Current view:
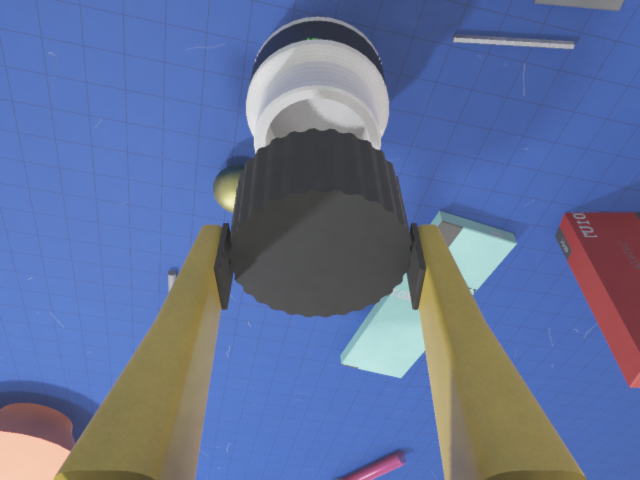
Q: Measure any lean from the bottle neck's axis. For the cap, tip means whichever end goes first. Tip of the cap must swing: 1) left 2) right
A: 2

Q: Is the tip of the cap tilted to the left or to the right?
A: The tip is tilted to the left.

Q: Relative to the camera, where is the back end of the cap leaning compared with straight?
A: Away from the camera

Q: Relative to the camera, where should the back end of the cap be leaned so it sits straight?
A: Toward the camera
